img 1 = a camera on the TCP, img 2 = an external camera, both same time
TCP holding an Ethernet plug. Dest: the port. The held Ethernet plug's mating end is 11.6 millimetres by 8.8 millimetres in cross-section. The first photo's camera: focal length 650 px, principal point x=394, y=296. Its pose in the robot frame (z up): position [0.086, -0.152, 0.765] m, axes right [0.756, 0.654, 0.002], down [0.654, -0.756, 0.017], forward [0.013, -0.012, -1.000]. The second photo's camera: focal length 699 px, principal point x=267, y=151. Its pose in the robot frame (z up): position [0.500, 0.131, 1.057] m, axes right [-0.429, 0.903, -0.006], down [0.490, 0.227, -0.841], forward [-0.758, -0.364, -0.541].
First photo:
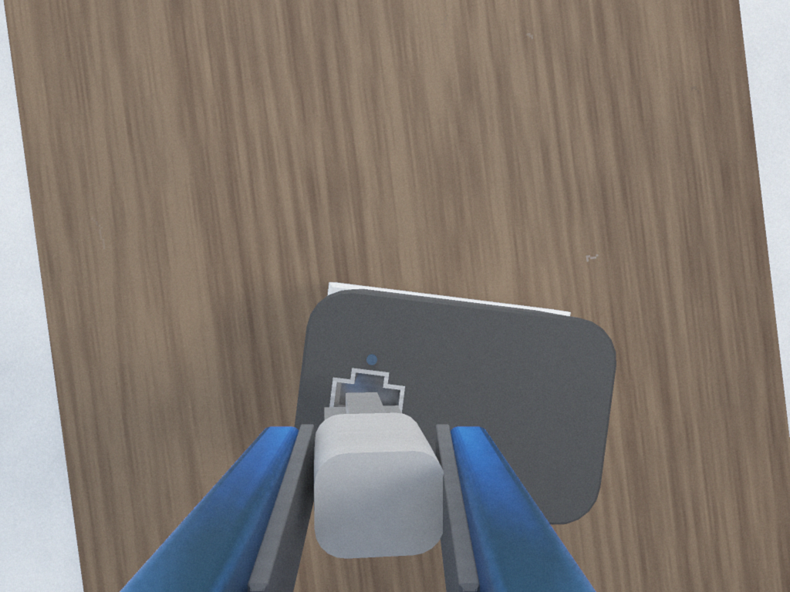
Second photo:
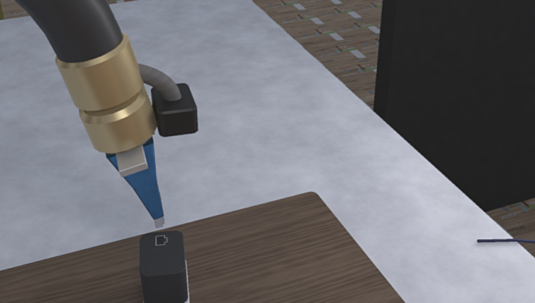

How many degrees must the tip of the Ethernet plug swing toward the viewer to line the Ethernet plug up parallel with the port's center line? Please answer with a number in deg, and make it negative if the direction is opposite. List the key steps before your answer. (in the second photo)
Tip at x=158, y=223
10 mm back along its center line: x=157, y=215
If it were straight, that would be at x=157, y=214
The difference has a component of 0.8 px toward the viewer
At about 0.68 px/mm, that's 0.8 / 0.68 = 1.2 mm
Its tail end leans asin(1.2 / 10) = 7° that way, so its tip points away from the viewer
Final answer: 7

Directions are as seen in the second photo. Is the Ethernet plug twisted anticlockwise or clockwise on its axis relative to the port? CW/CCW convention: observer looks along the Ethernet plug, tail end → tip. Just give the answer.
Anticlockwise

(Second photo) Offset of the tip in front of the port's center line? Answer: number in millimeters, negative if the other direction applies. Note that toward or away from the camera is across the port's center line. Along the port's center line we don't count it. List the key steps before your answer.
Tip at x=158, y=223, port at x=160, y=240
Gap along the axis ≈ 19.7 mm
Pushed straight in, it lands at x=160, y=240
Its miss has a component of 0.0 px toward the viewer
Scale that way ≈ 0.7 px/mm
Offset = 0.0 / 0.7 = 0.0 mm
Final answer: 0.0

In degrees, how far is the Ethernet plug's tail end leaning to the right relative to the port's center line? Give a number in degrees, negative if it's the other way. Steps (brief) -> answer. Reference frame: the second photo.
Tip at x=158, y=223
10 mm back along its center line: x=157, y=215
If it were straight, that would be at x=157, y=214
The difference has a component of 0.4 px to the left
At about 1.14 px/mm, that's 0.4 / 1.14 = 0.4 mm
Its tail end leans asin(0.4 / 10) = 2° that way, so its tip points to the right
Final answer: -2
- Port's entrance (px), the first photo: x=366, y=404
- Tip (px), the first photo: x=361, y=426
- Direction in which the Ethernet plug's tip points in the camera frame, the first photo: [-0.11, -0.06, 0.99]
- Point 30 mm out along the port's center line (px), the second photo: x=157, y=214
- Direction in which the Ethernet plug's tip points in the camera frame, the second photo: [0.01, 0.77, 0.64]
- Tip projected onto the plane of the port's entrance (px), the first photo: x=366, y=403
